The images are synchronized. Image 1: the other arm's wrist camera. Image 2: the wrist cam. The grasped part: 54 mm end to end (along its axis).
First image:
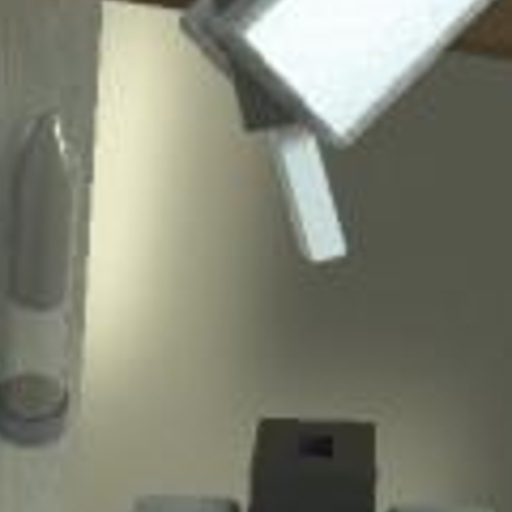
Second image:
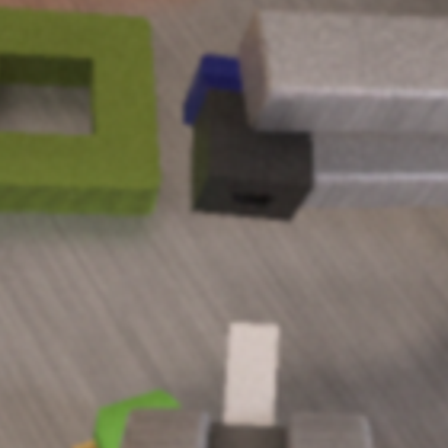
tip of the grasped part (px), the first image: (323, 254)
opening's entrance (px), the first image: (315, 445)
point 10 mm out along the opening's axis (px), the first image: (318, 364)
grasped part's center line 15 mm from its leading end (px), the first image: (288, 129)
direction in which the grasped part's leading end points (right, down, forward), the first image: [0.26, 0.94, 0.21]
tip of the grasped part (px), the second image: (254, 324)
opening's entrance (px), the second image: (251, 199)
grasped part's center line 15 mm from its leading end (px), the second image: (249, 416)
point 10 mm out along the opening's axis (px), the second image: (252, 252)
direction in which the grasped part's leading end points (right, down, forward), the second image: [0.05, -0.99, 0.15]
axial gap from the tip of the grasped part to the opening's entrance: 23 mm
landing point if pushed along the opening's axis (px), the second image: (251, 199)
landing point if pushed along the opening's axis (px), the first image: (316, 445)

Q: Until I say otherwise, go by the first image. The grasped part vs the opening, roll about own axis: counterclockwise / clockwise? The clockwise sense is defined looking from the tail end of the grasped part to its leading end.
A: counterclockwise

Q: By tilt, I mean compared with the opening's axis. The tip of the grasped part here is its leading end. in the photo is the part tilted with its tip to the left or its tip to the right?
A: right

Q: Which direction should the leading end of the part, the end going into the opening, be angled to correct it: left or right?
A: left

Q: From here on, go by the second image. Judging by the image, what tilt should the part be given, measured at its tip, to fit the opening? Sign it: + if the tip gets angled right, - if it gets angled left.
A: -5°
